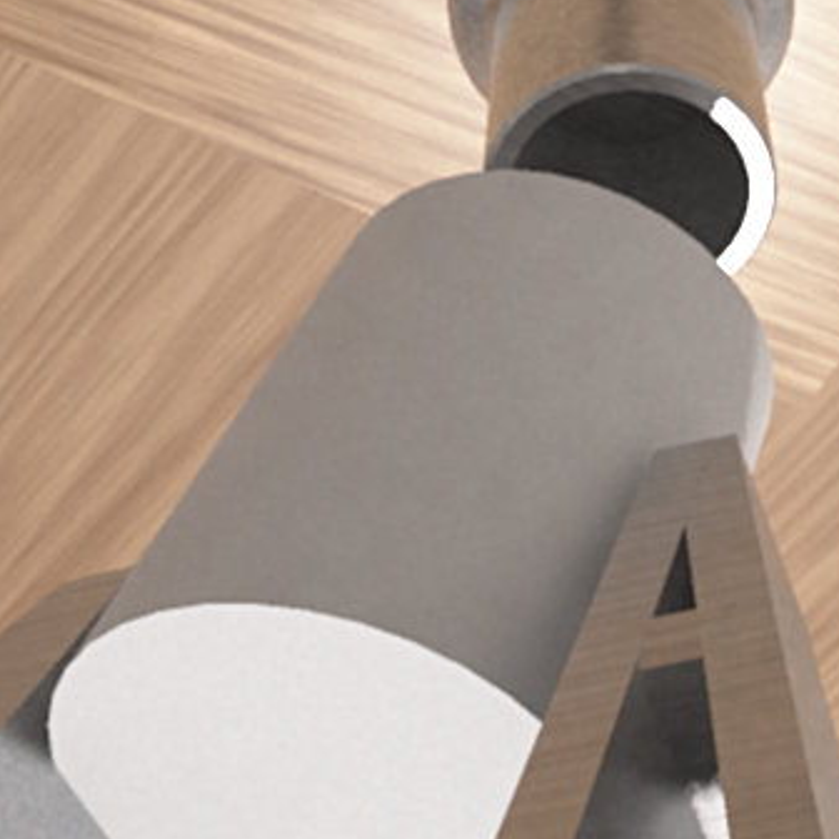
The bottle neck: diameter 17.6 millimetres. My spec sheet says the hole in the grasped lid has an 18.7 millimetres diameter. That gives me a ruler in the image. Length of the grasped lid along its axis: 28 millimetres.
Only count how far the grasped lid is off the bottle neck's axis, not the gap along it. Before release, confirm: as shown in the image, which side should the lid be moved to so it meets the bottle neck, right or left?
Right

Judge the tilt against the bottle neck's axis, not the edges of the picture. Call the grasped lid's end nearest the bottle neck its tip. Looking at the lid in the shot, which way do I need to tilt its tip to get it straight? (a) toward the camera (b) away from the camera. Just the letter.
b

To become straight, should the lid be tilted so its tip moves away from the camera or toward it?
It should be tilted so its tip moves away from the camera.

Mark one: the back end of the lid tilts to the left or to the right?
left
